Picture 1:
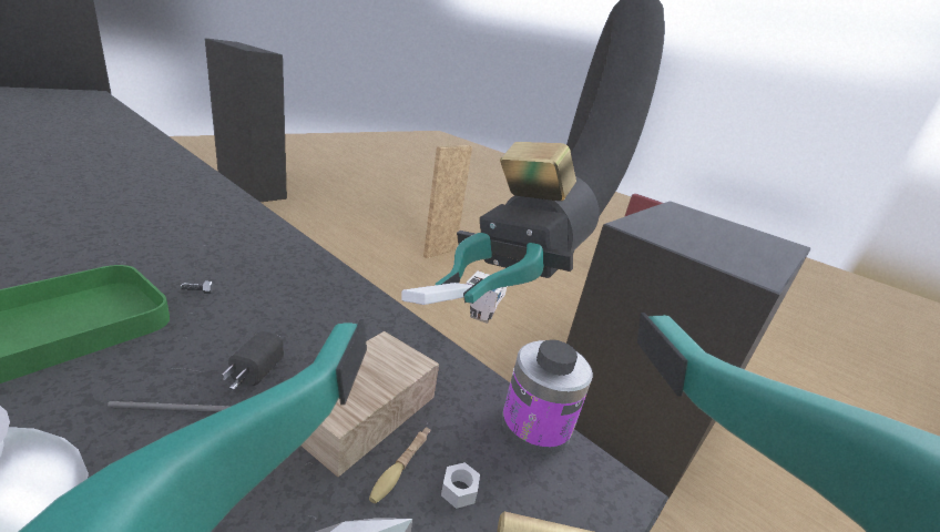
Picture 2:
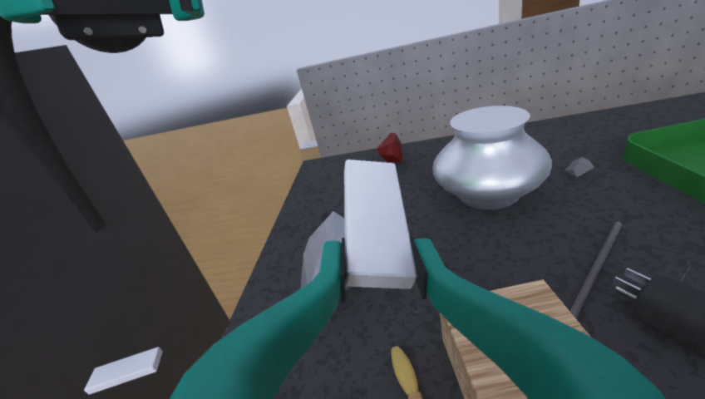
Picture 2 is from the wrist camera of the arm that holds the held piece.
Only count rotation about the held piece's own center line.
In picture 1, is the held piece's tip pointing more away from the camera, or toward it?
Toward

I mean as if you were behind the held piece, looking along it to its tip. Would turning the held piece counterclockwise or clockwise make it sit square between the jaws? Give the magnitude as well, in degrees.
Counterclockwise, 7 degrees

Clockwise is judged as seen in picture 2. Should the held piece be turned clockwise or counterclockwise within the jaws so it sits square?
Counterclockwise

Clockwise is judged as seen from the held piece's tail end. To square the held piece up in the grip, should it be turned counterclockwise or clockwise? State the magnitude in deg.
Counterclockwise, 7 degrees
